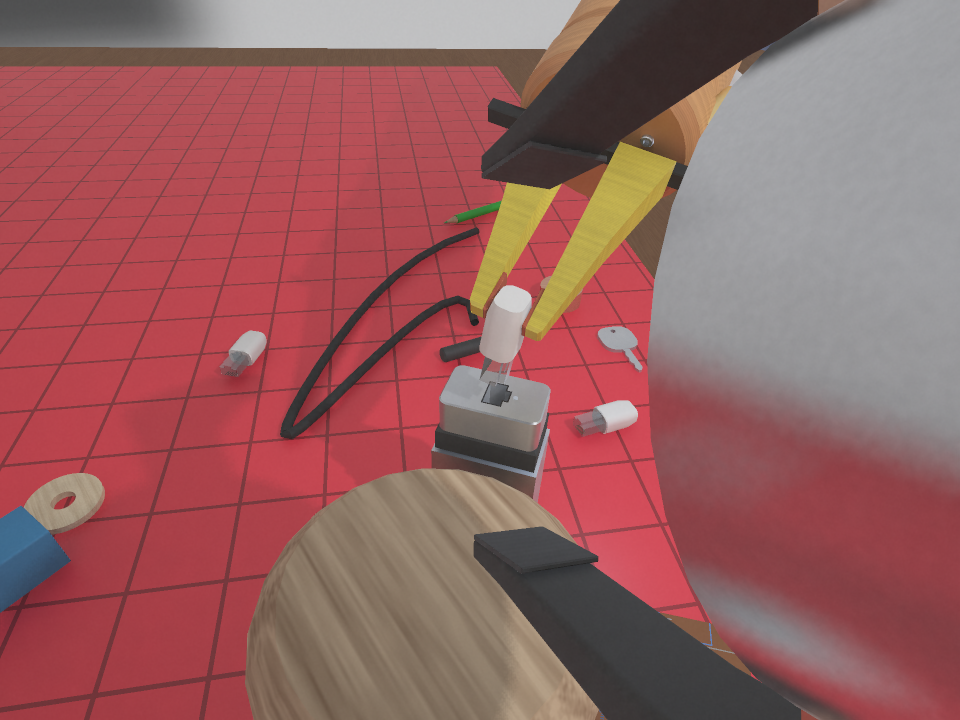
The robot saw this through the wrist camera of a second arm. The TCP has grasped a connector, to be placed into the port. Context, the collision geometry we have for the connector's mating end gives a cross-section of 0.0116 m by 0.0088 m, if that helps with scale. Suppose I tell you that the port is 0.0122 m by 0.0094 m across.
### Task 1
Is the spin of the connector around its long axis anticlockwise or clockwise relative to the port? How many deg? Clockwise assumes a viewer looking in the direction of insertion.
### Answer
clockwise, 8 degrees

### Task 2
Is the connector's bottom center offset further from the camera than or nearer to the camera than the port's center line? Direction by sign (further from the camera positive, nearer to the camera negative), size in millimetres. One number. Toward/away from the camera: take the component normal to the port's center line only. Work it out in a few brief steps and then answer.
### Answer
Bottom at (493, 374), port at (495, 393)
Gap along the axis ≈ 14.7 mm
Pushed straight in, it lands at (491, 402)
Its miss has a component of 8.7 px nearer to the camera
Scale that way ≈ 1.7 px/mm
Offset = 8.7 / 1.7 = 5.1 mm
So: -5.1

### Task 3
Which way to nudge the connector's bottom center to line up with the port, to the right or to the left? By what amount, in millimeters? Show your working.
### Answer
Bottom at (493, 374), port at (495, 393)
Gap along the axis ≈ 14.7 mm
Pushed straight in, it lands at (491, 402)
Its miss has a component of 3.2 px to the left
Scale that way ≈ 2.46 px/mm
Offset = 3.2 / 2.46 = 1.3 mm
So: right, 1.3 mm

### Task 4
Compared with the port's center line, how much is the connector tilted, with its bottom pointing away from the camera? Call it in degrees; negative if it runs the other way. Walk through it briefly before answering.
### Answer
If it were straight, the connector would be seen about 49° from end-on
It's seen about 44° from end-on
Its rear end leans 49 - 44 = 5° nearer to the camera, so its bottom points further from the camera
So: +5
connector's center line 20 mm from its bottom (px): (502, 337)
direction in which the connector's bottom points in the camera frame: [-0.16, 0.69, 0.70]
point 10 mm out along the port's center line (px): (496, 375)
